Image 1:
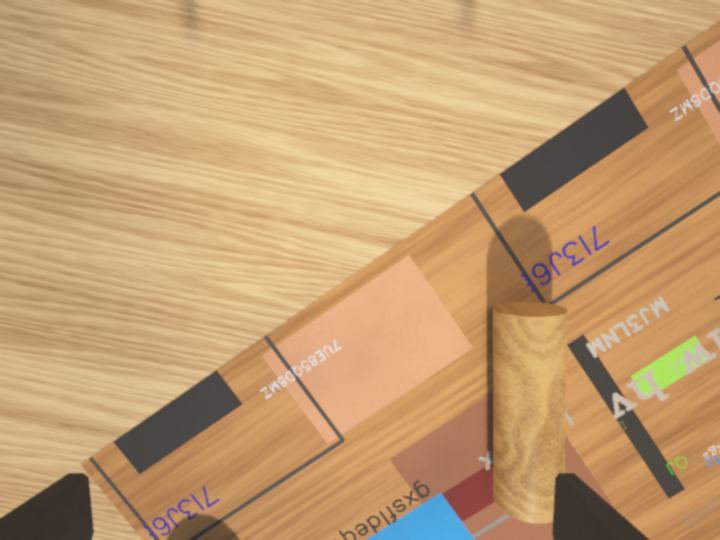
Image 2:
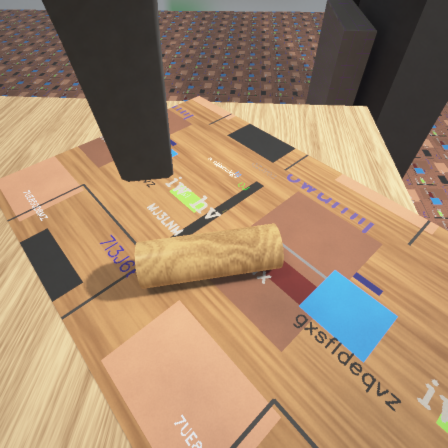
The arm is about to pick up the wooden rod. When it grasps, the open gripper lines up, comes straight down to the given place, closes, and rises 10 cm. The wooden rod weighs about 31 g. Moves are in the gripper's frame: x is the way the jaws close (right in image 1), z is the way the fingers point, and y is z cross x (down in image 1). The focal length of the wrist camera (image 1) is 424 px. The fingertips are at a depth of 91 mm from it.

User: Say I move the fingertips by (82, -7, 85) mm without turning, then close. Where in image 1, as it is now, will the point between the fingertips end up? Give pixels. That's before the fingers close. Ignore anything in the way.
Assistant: (543, 349)

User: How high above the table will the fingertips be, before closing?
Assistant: 15 mm

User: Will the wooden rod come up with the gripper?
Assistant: Yes
